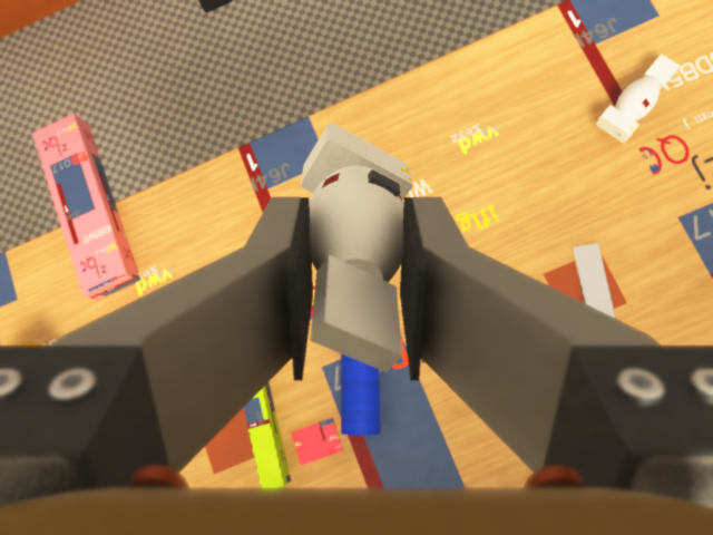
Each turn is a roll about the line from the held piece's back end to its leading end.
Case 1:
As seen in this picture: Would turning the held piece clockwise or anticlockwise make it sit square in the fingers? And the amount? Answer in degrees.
anticlockwise, 31°
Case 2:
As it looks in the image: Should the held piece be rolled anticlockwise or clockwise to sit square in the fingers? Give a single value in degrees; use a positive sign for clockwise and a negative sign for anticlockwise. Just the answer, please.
-31
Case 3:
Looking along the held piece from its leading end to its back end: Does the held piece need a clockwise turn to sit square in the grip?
yes
